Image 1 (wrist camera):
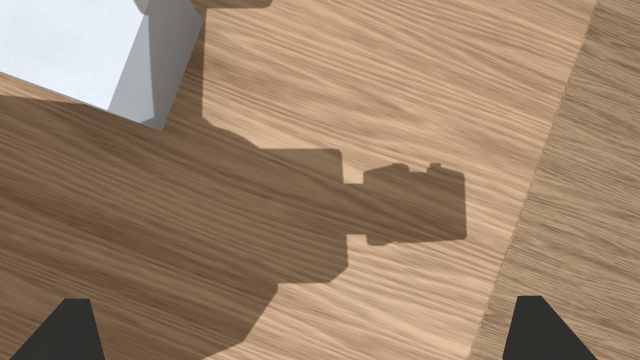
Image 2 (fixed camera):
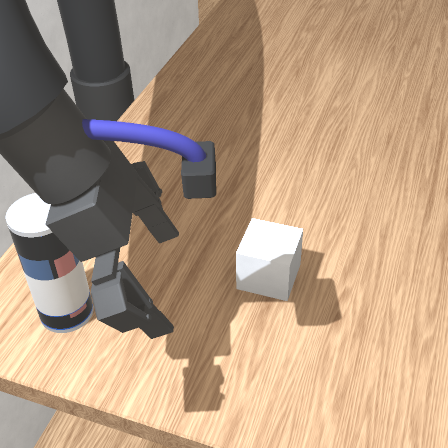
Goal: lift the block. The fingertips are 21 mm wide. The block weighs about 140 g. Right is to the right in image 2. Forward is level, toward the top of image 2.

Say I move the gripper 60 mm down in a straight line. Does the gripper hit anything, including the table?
No.
